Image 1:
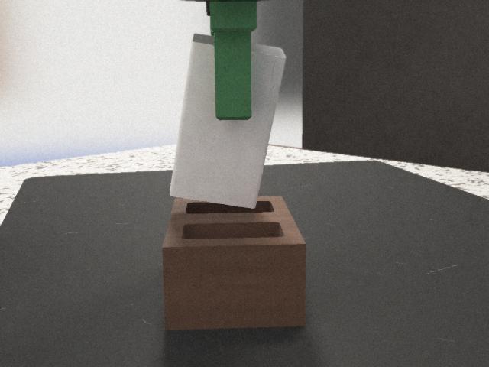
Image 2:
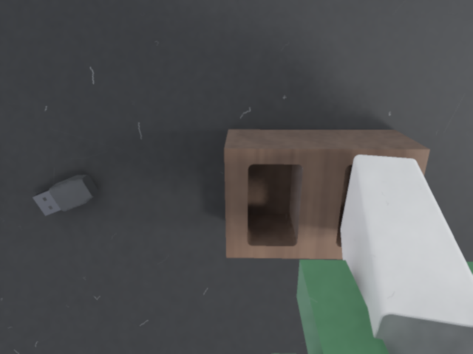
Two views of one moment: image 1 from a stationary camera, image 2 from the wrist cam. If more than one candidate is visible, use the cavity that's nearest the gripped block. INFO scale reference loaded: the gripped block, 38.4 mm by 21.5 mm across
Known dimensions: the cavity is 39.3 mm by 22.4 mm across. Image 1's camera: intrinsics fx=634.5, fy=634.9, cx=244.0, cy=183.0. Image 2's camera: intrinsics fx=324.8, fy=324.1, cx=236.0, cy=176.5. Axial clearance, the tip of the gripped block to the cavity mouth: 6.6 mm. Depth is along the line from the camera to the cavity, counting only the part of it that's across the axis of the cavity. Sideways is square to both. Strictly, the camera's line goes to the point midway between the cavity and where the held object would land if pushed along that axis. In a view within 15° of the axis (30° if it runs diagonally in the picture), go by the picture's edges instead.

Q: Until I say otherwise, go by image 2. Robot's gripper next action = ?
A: Tilt the gripped block's tail end 15° to the right, pivoting on its tip. Move the gripped block 4.8 mm to the left and 5.8 mm away from the viewer. Then push it straight in.
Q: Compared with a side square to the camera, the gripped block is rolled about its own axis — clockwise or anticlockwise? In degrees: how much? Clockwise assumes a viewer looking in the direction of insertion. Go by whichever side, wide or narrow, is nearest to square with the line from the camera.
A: 21° clockwise
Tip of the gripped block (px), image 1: (212, 193)
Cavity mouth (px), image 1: (229, 207)
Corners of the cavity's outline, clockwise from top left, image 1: (187, 202), (270, 200), (275, 212), (185, 214)
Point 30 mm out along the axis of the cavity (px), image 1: (228, 141)
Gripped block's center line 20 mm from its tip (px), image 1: (220, 152)
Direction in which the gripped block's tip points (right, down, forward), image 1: [-0.18, 0.91, 0.37]
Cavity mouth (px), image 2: (367, 208)
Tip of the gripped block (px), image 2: (375, 199)
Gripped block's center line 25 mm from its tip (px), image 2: (385, 242)
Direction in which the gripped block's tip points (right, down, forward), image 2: [0.22, -0.52, 0.82]
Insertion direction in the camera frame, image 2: [0.03, -0.37, 0.93]
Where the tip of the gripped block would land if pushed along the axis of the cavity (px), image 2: (369, 192)
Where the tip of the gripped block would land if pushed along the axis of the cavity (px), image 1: (213, 207)
